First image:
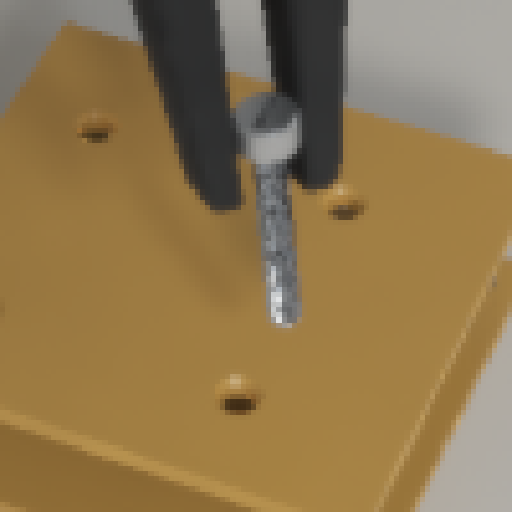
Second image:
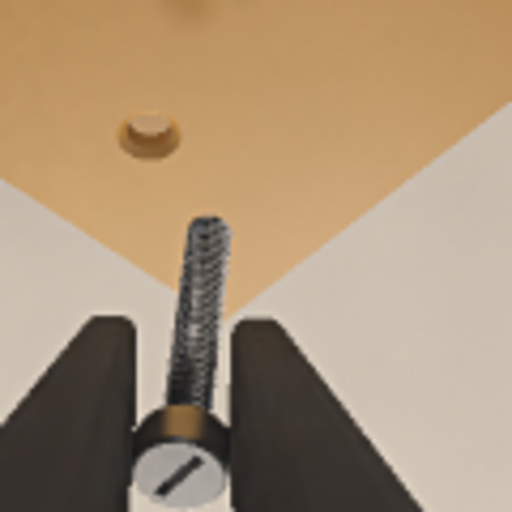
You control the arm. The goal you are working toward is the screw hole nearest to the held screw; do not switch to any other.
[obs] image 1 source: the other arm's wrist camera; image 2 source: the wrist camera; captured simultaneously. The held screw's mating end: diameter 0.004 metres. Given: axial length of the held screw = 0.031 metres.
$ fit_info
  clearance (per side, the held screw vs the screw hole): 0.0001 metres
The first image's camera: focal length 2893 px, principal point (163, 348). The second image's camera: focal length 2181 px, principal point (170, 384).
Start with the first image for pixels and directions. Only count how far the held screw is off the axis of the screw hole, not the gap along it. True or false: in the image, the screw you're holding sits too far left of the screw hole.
False
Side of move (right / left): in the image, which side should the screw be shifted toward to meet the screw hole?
Left
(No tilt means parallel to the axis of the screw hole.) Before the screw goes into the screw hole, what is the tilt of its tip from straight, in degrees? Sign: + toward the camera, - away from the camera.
+4.1°
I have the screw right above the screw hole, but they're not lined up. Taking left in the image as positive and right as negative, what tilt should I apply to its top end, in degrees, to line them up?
-5.8°
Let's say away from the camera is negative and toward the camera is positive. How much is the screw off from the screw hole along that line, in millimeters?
-1.8 mm
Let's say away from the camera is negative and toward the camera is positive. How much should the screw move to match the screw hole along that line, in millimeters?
+1.8 mm
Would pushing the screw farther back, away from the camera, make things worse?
Yes
